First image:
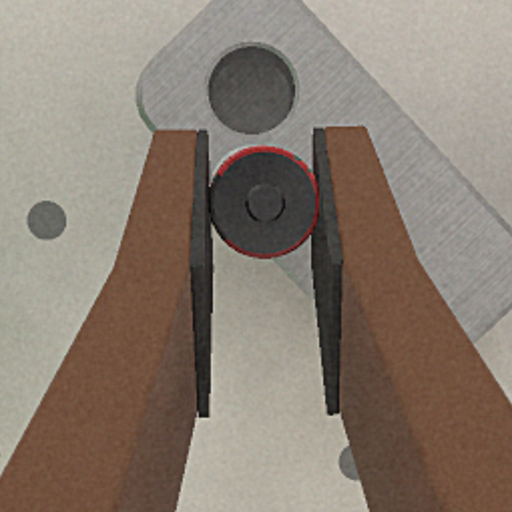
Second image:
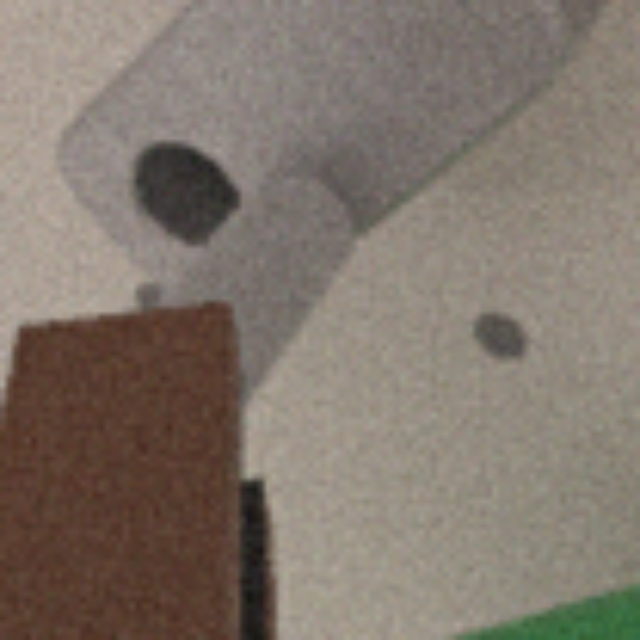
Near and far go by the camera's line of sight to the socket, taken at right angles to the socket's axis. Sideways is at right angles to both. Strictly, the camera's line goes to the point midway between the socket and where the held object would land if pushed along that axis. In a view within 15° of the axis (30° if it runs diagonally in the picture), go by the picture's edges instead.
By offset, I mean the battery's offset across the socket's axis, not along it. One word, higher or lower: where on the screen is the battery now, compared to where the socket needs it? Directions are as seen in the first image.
lower

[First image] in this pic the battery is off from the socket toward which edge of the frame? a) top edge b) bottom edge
b
